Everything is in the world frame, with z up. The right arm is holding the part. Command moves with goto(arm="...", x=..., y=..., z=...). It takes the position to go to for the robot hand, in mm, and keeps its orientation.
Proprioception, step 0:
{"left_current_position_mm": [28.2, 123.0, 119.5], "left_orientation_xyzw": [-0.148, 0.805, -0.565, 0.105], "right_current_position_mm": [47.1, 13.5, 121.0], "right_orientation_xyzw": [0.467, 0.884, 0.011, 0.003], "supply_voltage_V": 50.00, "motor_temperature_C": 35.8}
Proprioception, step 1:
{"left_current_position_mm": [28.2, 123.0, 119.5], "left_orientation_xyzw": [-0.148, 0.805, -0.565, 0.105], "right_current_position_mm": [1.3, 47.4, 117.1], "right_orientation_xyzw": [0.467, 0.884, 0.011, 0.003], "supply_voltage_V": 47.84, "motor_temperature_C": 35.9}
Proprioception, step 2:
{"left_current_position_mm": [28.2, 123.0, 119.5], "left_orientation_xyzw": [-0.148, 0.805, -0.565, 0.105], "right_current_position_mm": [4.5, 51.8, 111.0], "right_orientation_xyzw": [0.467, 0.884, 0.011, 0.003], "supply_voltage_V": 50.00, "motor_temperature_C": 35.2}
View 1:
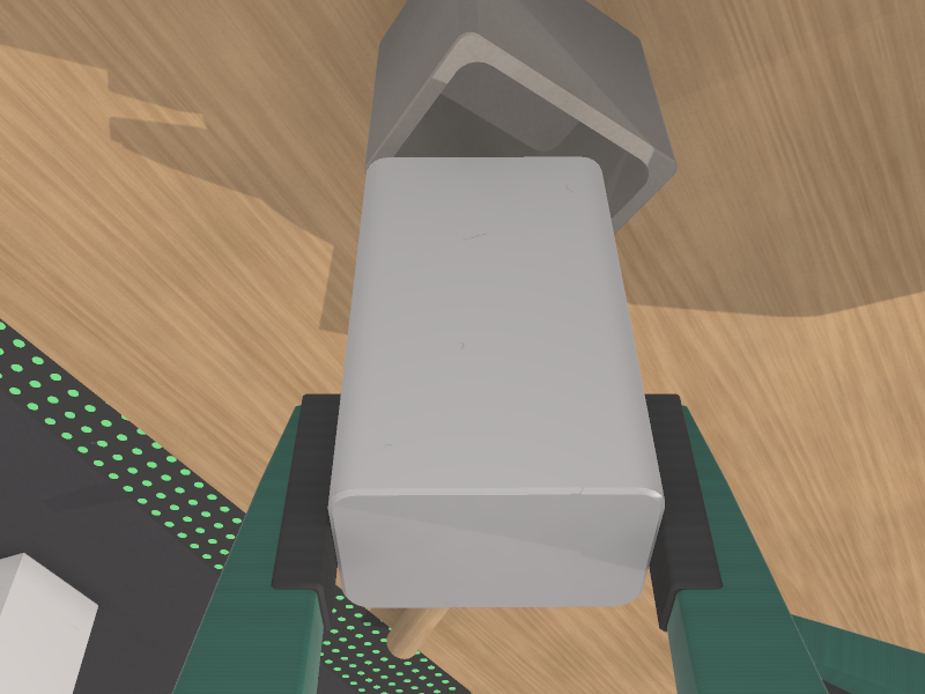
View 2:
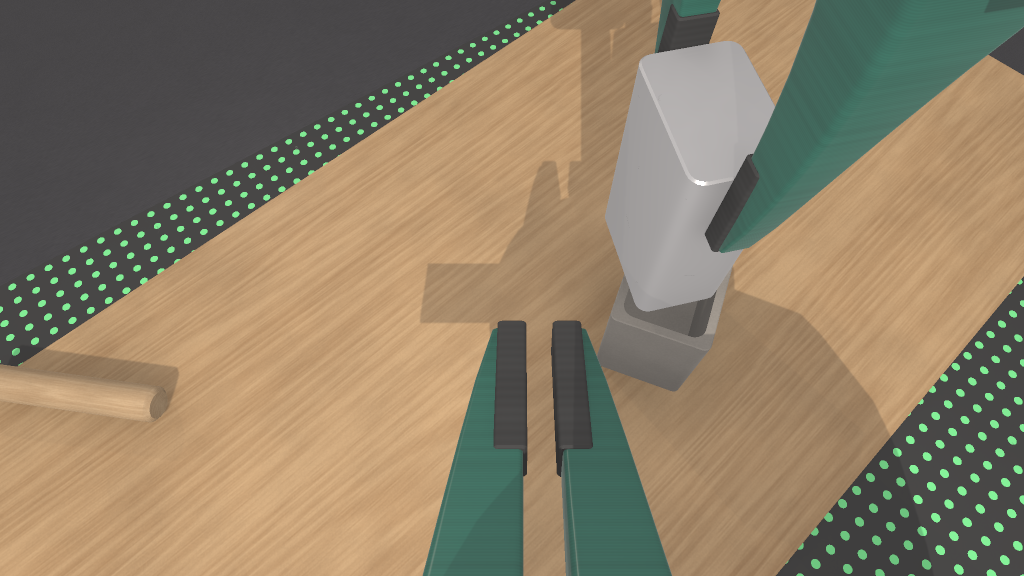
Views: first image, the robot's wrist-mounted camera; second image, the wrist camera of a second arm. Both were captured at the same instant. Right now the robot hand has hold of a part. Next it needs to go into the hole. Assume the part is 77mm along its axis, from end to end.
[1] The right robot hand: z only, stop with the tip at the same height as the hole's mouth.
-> goto(arm="right", x=4.5, y=51.8, z=103.8)

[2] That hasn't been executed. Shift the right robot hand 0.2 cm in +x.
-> goto(arm="right", x=6.5, y=51.8, z=111.0)
